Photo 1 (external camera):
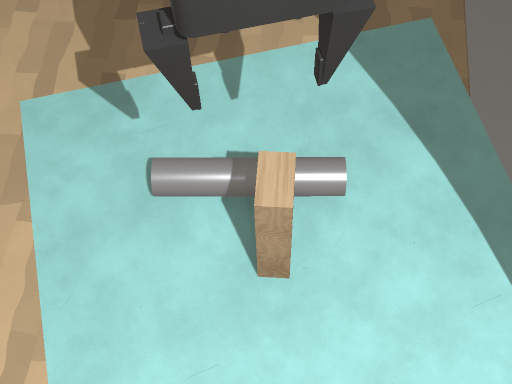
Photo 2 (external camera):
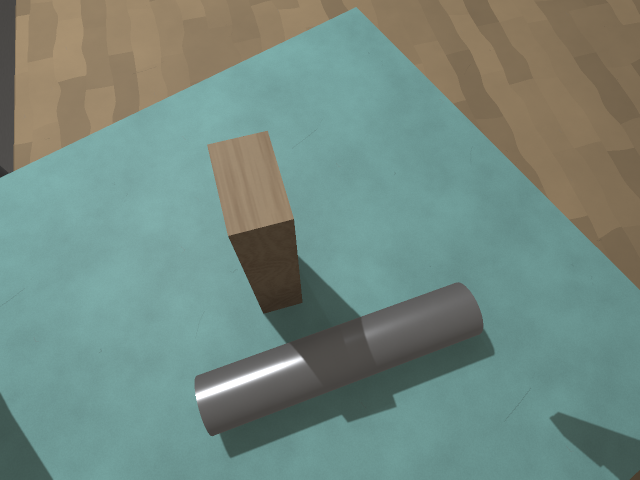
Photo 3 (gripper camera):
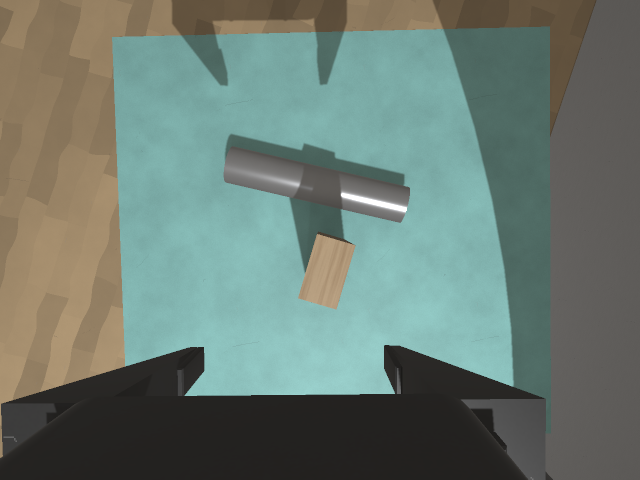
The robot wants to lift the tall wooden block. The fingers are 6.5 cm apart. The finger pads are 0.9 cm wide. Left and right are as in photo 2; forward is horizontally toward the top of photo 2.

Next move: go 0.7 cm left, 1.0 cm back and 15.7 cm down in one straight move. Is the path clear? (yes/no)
yes
